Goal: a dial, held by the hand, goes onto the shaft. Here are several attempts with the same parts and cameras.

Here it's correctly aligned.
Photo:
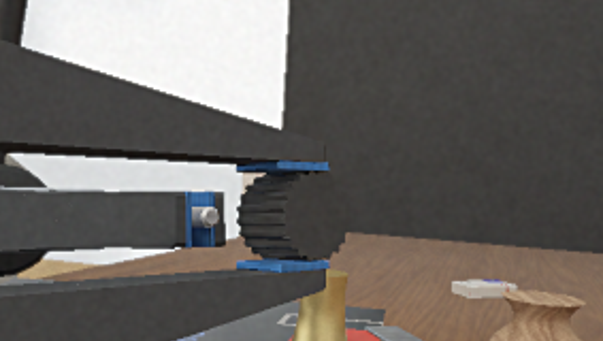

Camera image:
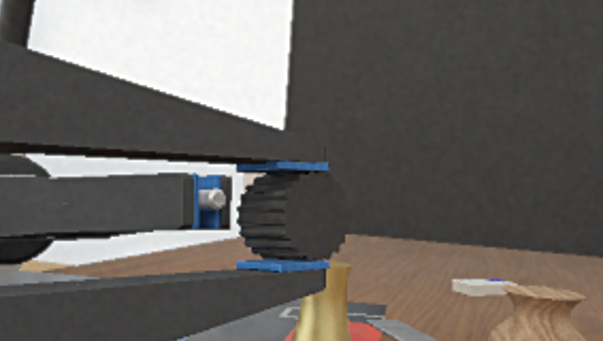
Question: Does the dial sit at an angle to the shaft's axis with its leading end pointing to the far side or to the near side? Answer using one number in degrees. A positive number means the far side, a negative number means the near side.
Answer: 0
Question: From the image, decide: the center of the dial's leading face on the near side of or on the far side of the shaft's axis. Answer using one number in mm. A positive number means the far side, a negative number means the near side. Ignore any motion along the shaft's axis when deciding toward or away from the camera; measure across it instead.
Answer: -3.1
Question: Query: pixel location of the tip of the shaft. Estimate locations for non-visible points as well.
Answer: (219, 199)
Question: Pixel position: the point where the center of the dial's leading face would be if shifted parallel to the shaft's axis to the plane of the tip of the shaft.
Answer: (209, 217)

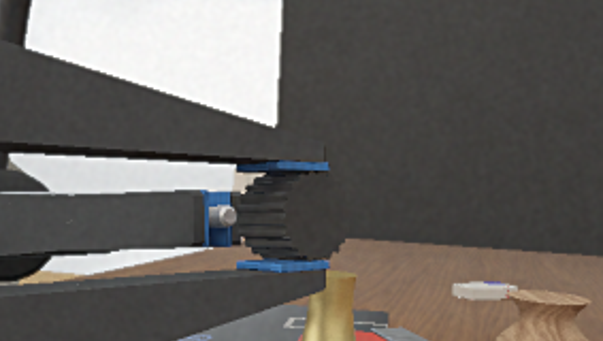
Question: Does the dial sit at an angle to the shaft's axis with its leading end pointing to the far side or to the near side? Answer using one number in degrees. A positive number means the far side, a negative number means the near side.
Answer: 1
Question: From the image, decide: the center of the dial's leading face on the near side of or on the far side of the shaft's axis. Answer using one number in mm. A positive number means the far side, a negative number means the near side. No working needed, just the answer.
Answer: -3.8
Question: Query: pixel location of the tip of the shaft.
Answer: (229, 216)
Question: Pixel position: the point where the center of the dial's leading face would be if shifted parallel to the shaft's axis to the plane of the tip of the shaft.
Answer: (217, 218)

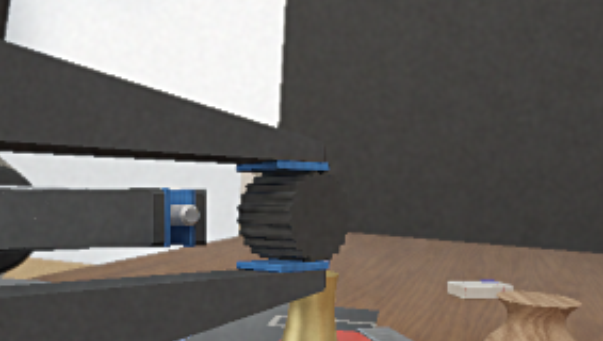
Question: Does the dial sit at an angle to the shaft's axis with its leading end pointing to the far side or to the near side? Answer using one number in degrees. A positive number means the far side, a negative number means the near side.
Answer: -5
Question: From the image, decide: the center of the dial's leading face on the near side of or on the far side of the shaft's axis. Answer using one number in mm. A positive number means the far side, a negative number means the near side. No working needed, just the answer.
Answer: 6.5
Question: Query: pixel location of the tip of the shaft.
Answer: (191, 215)
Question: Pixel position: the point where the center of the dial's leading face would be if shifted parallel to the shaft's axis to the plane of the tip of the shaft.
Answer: (213, 216)

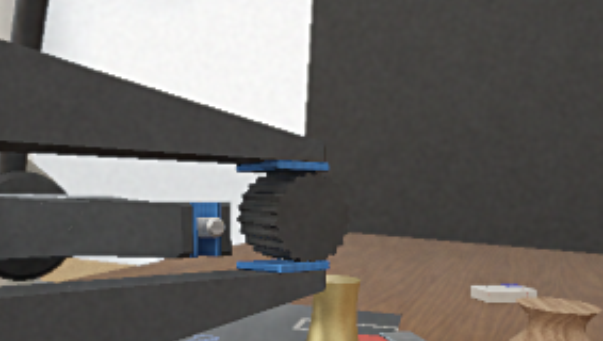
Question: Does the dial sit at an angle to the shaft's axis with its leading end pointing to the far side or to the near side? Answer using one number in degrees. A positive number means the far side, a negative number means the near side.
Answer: 5
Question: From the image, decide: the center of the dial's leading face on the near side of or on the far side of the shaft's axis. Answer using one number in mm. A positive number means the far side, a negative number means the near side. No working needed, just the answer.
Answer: -0.3
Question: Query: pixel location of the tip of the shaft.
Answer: (217, 227)
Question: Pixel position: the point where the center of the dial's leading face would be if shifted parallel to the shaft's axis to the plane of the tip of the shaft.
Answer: (216, 215)

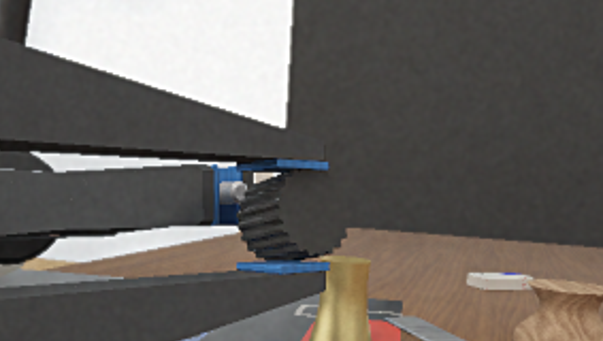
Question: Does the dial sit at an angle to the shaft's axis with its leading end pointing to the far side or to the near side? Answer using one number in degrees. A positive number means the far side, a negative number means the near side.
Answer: 4
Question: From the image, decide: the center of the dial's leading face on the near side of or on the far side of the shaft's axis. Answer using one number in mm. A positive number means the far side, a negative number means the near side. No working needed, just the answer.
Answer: 1.1
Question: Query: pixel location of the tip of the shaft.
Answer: (241, 192)
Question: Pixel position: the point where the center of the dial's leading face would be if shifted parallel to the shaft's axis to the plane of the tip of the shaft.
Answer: (245, 221)

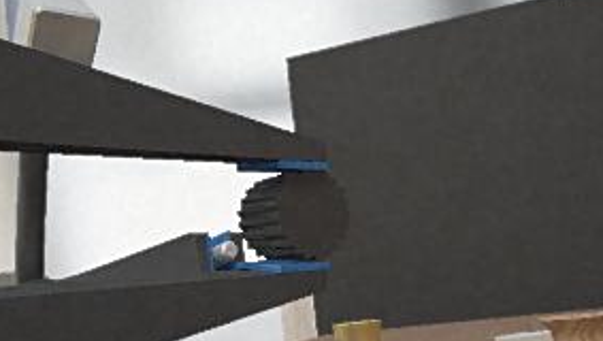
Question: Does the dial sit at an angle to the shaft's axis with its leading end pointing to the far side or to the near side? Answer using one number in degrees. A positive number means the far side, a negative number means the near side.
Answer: 6
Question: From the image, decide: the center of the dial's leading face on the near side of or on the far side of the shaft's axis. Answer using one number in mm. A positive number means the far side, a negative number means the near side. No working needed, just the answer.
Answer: -7.9
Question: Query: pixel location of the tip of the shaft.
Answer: (231, 249)
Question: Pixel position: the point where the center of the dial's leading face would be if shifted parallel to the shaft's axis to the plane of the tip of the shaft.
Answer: (205, 250)
